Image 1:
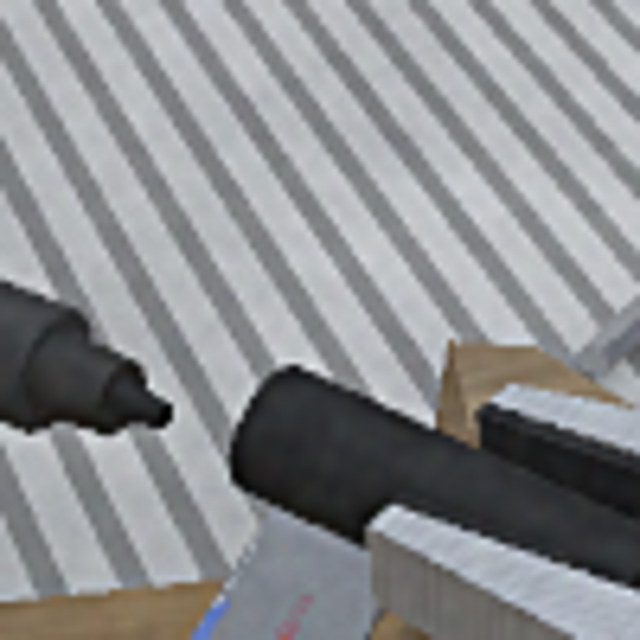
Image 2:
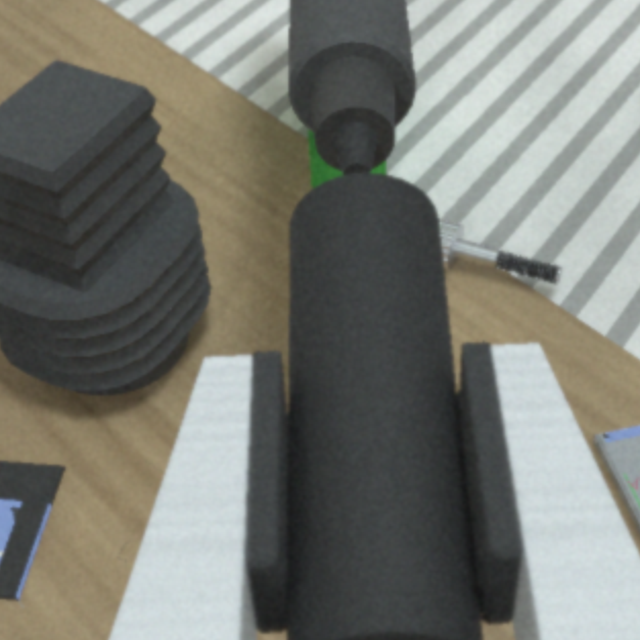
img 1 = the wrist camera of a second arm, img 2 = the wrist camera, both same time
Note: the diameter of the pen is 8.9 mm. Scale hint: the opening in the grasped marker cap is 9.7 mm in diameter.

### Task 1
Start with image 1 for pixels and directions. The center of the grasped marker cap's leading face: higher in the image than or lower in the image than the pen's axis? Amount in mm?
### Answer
higher, 3 mm
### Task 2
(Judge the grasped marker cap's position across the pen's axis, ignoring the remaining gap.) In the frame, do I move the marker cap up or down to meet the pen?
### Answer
down
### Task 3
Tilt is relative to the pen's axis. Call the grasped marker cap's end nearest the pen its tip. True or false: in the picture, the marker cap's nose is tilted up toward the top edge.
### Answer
True
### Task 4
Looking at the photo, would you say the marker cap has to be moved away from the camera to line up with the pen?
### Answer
Yes
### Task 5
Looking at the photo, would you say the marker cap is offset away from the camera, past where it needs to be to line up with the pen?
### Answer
No
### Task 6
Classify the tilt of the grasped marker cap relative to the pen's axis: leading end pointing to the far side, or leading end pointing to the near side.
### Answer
near side
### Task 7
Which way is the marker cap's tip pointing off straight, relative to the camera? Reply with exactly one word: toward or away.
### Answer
toward
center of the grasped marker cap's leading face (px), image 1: (266, 425)
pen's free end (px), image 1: (165, 416)
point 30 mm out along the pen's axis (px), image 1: (428, 522)
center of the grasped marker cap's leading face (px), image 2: (364, 226)
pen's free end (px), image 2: (357, 174)
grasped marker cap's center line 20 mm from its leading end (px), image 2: (373, 413)
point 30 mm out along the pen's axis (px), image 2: (370, 413)
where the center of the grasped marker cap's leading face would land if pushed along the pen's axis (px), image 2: (359, 143)
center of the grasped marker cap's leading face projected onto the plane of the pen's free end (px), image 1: (165, 385)
